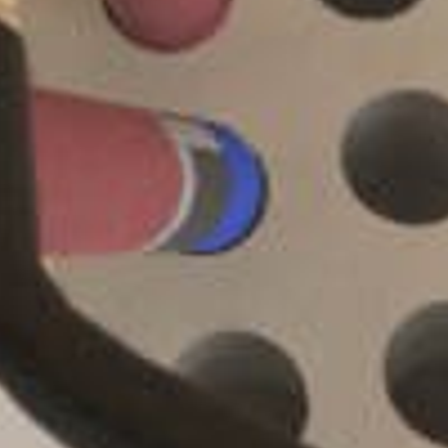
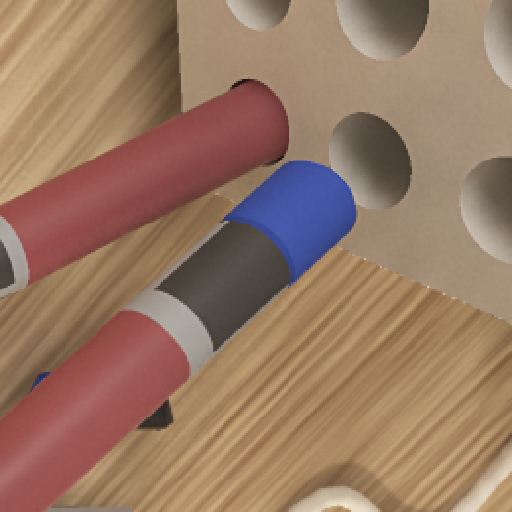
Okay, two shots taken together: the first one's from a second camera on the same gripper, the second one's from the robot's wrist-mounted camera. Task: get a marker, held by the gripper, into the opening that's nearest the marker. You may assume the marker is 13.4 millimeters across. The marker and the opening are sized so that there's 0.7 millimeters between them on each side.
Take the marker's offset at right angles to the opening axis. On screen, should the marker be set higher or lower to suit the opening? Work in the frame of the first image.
higher
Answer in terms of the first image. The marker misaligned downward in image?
Yes
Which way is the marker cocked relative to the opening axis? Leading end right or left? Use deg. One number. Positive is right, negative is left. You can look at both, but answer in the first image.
9
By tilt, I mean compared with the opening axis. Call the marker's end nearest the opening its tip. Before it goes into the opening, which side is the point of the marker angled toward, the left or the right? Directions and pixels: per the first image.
It's angled toward the right.
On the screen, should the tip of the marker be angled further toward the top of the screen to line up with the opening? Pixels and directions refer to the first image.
No
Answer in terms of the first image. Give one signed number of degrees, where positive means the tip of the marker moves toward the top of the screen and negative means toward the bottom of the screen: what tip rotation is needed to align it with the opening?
-10
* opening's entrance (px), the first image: (199, 187)
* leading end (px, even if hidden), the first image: (197, 184)
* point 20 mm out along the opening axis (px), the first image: (182, 145)
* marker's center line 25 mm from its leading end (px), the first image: (136, 180)
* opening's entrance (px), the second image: (368, 162)
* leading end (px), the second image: (318, 195)
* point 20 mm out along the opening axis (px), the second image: (254, 221)
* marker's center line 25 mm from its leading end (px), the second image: (196, 306)
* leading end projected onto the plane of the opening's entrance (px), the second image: (379, 163)
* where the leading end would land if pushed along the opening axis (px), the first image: (206, 205)
